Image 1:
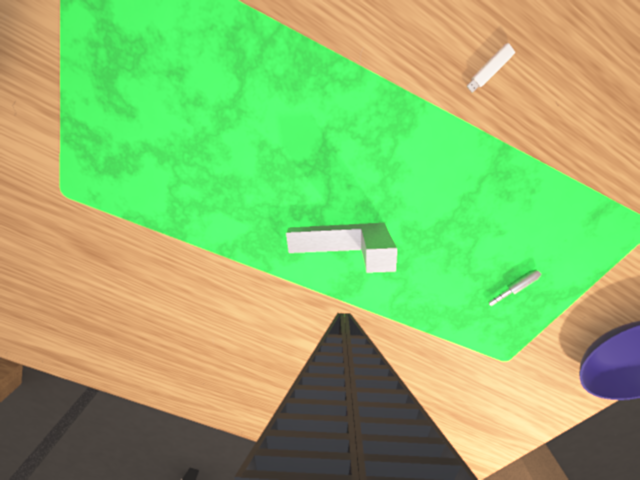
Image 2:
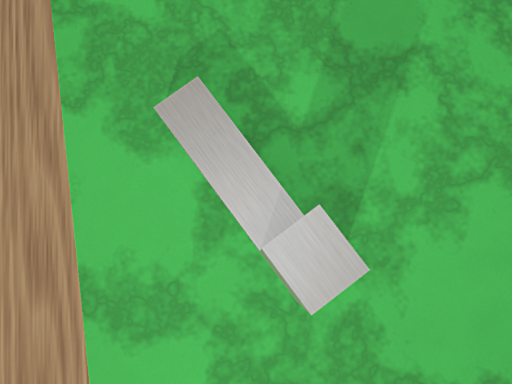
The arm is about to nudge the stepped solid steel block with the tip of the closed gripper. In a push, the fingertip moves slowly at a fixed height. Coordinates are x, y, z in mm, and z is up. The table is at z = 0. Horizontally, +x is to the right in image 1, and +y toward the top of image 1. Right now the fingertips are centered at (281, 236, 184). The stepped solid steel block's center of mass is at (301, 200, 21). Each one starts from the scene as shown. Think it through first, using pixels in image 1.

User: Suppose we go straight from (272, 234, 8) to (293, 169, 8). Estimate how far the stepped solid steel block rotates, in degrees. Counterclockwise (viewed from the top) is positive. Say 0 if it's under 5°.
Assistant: Center of mass: (353, 242)
Path: (327, 207) to (343, 260)
Looking along the push, its line passes 17 mm right of the center of mass.
Pushing on the right turns it counterclockwise.
Answer: 53

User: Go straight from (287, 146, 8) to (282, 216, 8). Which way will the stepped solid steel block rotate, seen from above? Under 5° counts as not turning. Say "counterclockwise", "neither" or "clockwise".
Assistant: Center of mass: (353, 242)
Path: (338, 276) to (335, 223)
Looking along the push, its line passes 18 mm left of the center of mass.
Pushing on the left turns it clockwise.
Answer: clockwise

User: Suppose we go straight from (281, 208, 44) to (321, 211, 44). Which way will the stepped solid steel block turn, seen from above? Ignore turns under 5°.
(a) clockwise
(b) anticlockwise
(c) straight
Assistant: Center of mass: (353, 242)
Path: (334, 244) to (375, 242)
Looking along the push, its line passes 10 mm left of the center of mass.
Pushing on the left turns it clockwise.
Answer: a

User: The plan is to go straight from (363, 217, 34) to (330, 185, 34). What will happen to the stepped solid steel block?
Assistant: Center of mass: (353, 242)
Path: (417, 233) to (381, 260)
Looking along the push, its line passes 31 mm left of the center of mass.
Pushing on the left turns it clockwise.
Answer: It slides, and turns clockwise by about 20° (seen from above).
